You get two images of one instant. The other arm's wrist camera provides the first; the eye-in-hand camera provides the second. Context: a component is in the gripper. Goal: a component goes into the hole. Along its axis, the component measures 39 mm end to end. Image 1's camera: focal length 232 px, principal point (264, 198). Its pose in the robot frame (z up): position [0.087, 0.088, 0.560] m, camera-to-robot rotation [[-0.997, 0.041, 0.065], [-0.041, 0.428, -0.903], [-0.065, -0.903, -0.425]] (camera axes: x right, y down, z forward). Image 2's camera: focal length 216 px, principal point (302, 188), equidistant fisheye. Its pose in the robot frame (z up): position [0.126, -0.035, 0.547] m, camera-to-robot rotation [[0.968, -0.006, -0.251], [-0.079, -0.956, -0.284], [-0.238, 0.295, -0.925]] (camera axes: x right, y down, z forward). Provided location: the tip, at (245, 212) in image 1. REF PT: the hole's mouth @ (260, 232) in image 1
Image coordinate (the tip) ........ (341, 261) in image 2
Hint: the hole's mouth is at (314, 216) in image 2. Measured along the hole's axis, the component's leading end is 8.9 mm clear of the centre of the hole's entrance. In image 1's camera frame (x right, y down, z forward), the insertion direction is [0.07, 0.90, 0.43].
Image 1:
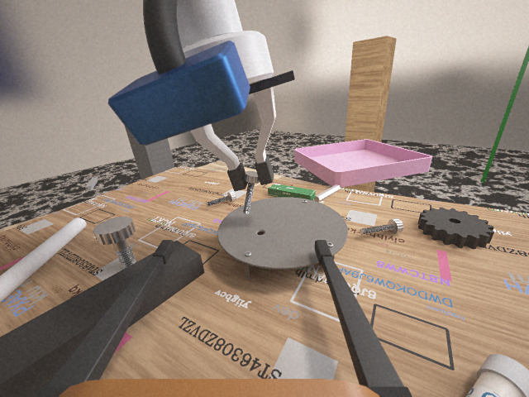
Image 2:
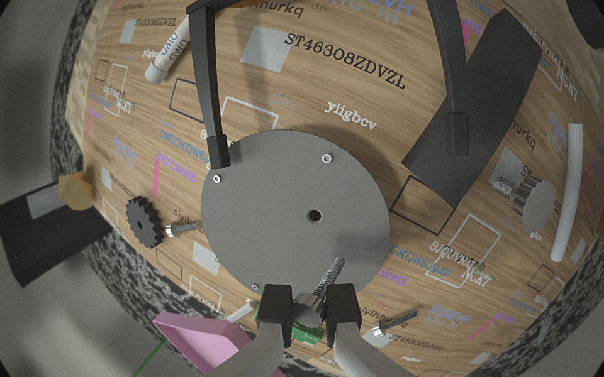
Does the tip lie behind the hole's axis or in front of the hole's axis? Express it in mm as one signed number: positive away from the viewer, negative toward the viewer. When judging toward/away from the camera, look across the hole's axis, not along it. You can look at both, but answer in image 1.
22.3
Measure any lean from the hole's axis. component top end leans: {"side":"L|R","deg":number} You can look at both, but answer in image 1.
{"side":"R","deg":15}
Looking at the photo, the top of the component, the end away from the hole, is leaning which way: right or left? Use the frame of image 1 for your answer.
right
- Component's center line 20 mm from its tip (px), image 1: (249, 193)
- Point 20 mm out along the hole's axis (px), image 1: (258, 211)
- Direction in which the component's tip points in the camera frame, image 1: [-0.19, 0.89, 0.42]
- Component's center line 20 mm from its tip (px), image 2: (325, 286)
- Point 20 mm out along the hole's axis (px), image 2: (305, 235)
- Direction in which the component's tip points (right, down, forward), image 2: [0.48, -0.29, 0.83]
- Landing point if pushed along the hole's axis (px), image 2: (342, 251)
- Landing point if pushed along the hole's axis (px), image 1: (246, 220)
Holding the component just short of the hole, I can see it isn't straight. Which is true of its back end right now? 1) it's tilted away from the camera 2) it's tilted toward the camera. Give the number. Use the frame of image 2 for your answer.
1
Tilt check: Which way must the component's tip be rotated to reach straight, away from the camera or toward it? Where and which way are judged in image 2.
The tip must be rotated 4° away from the camera.
